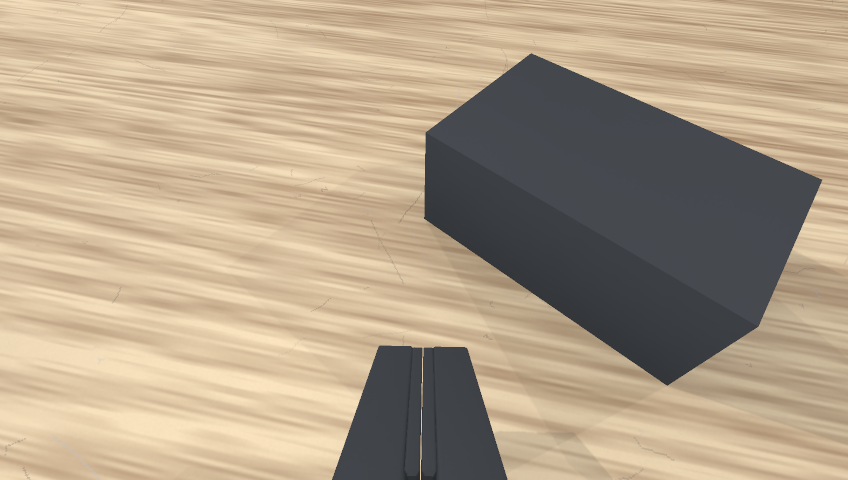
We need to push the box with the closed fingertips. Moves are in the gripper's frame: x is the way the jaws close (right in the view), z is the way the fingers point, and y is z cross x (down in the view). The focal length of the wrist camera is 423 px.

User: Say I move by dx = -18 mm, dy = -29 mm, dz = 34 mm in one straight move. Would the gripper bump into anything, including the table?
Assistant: No
